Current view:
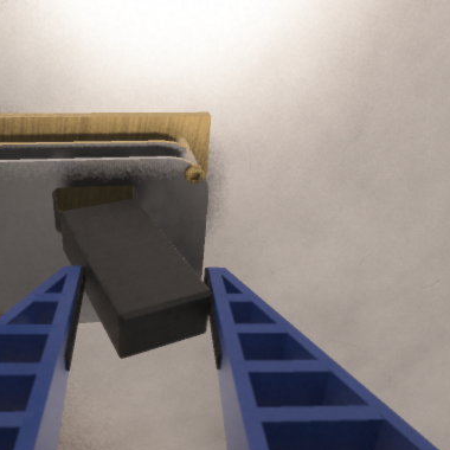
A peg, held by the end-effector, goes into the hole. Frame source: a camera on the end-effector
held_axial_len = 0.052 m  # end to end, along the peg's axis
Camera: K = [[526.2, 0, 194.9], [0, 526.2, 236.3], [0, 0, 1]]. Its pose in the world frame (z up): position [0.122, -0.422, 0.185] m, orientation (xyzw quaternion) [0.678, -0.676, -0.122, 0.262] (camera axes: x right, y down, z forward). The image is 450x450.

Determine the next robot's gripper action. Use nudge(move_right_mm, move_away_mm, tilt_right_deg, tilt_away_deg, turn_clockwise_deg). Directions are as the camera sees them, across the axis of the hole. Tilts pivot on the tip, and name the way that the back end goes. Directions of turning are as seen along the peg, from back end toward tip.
nudge(-0.6, 0.5, -16, -2, 0)
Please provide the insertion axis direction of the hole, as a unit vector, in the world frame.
[0.00, 0.00, -1.00]
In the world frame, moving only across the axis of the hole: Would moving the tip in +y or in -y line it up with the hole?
+y
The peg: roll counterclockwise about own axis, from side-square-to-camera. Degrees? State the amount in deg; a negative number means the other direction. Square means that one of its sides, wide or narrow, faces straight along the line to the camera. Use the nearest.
-26
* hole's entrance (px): (95, 209)
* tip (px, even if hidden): (98, 223)
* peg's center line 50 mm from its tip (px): (165, 323)
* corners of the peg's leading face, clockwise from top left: (62, 212), (131, 200), (131, 232), (65, 246)
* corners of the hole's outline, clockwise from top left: (51, 187), (136, 185), (136, 230), (55, 234)
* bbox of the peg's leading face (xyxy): [62, 200, 131, 246]
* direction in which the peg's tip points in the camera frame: [-0.46, -0.51, 0.73]
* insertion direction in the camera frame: [-0.19, -0.52, 0.83]
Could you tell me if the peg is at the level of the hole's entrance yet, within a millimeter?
no
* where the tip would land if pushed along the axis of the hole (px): (97, 208)
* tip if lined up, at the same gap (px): (96, 224)
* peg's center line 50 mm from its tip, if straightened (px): (106, 329)
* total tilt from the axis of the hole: 17°
